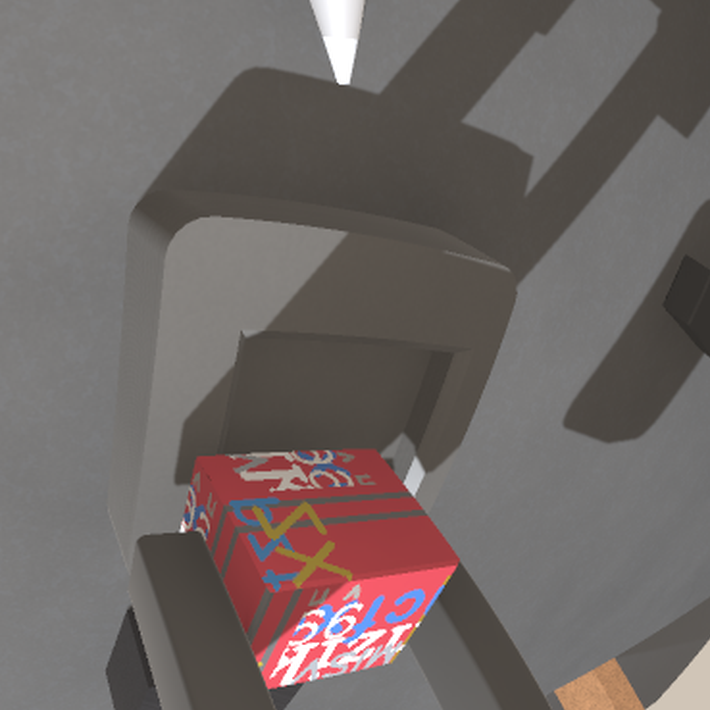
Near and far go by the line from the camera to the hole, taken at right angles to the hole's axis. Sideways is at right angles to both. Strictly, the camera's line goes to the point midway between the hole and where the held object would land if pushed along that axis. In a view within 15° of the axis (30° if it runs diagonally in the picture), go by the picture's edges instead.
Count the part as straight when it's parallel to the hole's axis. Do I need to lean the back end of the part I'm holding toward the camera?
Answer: Yes.
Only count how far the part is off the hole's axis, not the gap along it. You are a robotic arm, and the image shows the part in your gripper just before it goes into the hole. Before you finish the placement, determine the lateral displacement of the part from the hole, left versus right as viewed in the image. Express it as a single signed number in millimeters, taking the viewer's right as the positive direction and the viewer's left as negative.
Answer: -15 mm
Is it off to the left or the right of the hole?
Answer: left
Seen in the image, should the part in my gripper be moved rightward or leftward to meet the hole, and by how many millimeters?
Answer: Rightward, 15 mm
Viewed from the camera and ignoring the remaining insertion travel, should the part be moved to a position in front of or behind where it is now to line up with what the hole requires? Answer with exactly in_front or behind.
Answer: in_front
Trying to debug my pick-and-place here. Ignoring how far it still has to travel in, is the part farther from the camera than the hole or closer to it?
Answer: Farther
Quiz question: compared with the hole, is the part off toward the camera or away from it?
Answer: Away from it
